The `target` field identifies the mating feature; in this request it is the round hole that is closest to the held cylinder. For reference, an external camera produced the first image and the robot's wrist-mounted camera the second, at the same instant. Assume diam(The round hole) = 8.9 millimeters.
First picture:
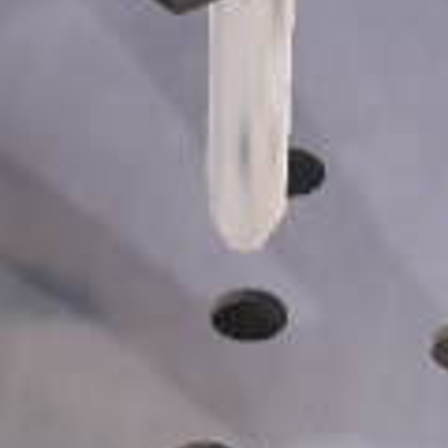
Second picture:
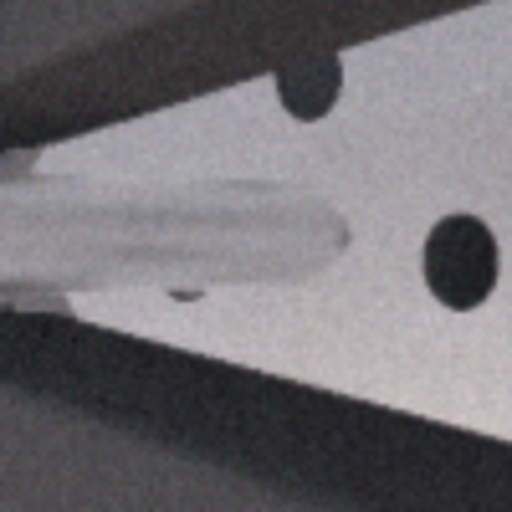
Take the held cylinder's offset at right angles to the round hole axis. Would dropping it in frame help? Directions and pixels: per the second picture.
Yes
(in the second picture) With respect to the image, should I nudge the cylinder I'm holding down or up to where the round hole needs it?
down
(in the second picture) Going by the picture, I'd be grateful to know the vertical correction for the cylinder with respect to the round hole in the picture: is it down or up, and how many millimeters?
Down, 3 mm
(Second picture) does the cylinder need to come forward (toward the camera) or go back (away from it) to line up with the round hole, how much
forward, 3 mm
